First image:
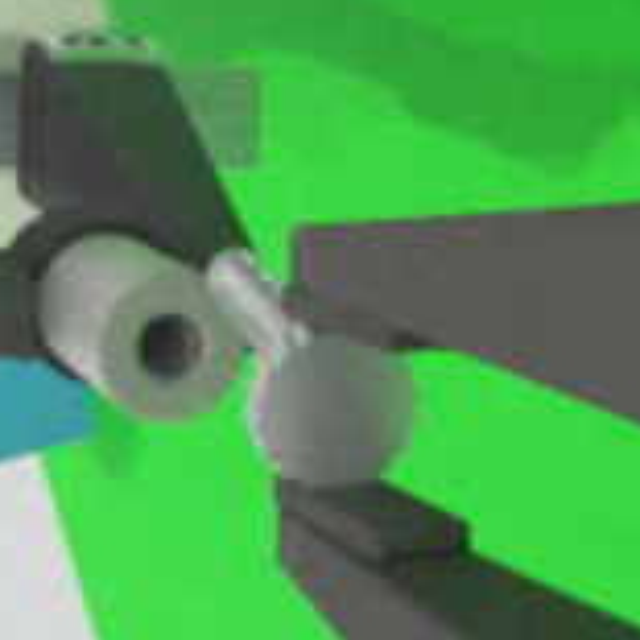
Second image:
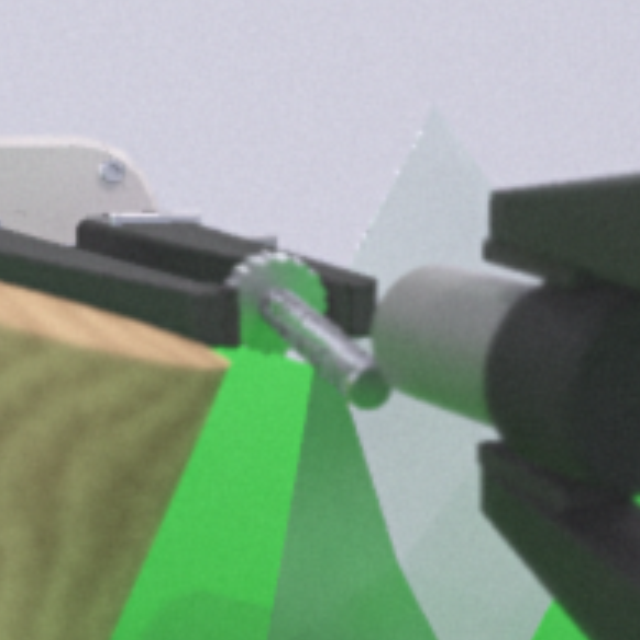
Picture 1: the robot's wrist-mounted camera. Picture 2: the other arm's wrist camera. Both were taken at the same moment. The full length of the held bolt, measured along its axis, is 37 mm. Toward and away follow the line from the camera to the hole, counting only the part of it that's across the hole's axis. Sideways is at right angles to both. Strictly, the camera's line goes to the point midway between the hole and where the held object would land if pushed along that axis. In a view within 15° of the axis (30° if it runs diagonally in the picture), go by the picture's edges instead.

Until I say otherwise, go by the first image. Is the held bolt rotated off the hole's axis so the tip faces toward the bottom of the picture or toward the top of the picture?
up
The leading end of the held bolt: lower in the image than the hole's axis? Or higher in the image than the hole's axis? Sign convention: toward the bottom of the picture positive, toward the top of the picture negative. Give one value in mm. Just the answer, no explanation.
-8.1
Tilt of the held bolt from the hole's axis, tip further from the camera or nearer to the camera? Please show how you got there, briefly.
Tip at (235, 274)
30 mm back along its center line: (315, 380)
If it were straight, that would be at (359, 332)
The difference has a component of 14.4 px nearer to the camera
At about 12.5 px/mm, that's 14.4 / 12.5 = 1.2 mm
Its rear end leans asin(1.2 / 30) = 2° that way, so its tip points further from the camera
=> further
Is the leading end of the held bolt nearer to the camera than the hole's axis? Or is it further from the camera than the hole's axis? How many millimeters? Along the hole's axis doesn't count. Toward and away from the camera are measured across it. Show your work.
The first image: tip at (235, 274), hole at (173, 347)
The second image: tip at (371, 388), hole at (431, 331)
Let g be the gap along the axis, d the offset away from the first image's camera, and s the offset downward in the first image
s ≈ -8.1 mm
In the first image it looks 1.2 mm out along the axis: 0.33 g + 0.94 d + 0.07 s = 1.2
In the second image it looks 4.0 mm out along the axis: 0.49 g - 0.64 d - 0.59 s = 4.0
Solving: g = 0.6 mm, d = 1.7 mm
=> 1.7 mm further
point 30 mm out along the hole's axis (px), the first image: (285, 419)
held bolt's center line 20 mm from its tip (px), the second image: (311, 336)
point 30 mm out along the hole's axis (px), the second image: (309, 295)
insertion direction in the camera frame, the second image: [0.29, -0.03, -0.96]
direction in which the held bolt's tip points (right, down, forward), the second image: [0.17, 0.07, -0.98]
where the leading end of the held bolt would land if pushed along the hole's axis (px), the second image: (373, 389)
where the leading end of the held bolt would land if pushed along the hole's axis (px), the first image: (234, 274)
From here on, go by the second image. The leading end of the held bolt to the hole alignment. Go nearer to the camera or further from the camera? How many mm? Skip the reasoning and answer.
4.0 mm further
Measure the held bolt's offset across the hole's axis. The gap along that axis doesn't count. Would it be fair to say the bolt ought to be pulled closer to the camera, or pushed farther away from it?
pushed
